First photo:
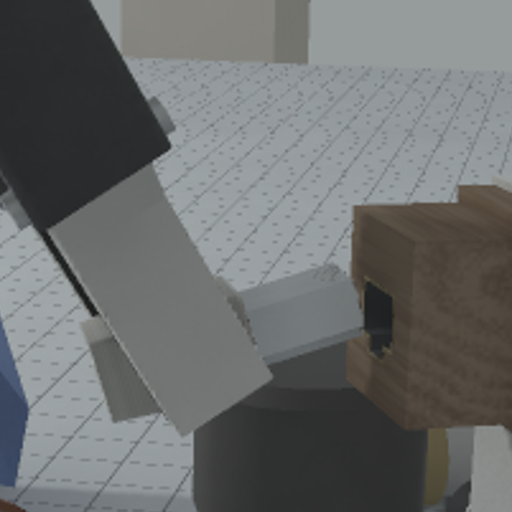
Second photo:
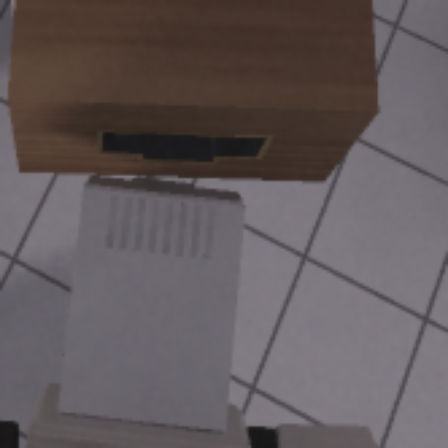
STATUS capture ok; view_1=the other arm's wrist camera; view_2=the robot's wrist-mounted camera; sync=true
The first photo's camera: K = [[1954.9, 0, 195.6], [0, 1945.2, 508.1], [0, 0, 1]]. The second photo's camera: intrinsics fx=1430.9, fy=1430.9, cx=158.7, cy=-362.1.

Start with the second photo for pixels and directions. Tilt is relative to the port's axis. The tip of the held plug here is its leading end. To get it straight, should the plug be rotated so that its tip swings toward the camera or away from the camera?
Away from the camera
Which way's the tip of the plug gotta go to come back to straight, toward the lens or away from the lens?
Away
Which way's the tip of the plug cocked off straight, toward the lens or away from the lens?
Toward
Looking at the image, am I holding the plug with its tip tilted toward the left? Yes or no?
No
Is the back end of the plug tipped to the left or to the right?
left
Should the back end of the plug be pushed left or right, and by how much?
Right, 5.1°
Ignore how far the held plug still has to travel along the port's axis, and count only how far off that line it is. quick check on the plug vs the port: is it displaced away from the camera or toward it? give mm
toward the camera, 2.9 mm
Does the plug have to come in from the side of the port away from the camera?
No
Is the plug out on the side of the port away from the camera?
No
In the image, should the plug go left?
No
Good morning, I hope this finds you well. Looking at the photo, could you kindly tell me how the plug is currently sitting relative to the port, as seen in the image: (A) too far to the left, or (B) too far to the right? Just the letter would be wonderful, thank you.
A
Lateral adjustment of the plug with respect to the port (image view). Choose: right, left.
Right
